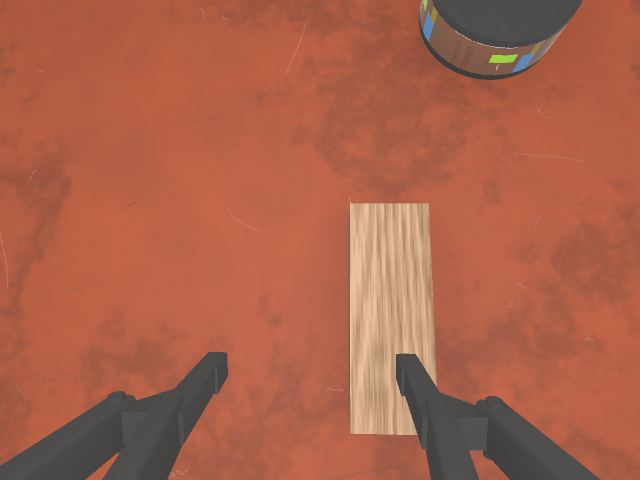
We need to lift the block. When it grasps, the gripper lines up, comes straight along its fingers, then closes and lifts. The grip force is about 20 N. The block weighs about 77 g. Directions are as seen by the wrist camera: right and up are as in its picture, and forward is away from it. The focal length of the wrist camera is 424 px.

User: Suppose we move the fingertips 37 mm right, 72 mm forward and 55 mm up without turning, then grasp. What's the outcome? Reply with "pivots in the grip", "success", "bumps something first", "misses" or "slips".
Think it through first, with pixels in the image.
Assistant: Open fingertips: (323, 224) and (440, 224)
Their height above the table: 13 mm
Way in: clear.
The fingers overlap it by 19 mm from their tips.
Width at the pads: 39 mm
Once gripped, the pads press on it head-on.
Weight: about 77 g
Center of mass: (388, 313)
The pads can hold that.
Answer: success

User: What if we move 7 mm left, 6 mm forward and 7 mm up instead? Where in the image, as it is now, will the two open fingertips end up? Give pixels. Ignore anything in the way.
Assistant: (214, 342) and (375, 344)

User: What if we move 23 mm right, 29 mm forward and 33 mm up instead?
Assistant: (294, 271) and (437, 271)

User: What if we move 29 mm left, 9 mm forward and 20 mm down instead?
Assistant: (160, 407) and (318, 409)

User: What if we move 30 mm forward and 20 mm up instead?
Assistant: (242, 300) and (383, 301)

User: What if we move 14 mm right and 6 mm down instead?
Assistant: (265, 380) and (434, 382)

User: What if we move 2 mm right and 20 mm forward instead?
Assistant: (242, 350) and (391, 351)

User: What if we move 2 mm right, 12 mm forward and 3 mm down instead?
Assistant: (238, 363) and (394, 365)

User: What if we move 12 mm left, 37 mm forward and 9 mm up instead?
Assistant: (218, 320) and (354, 321)
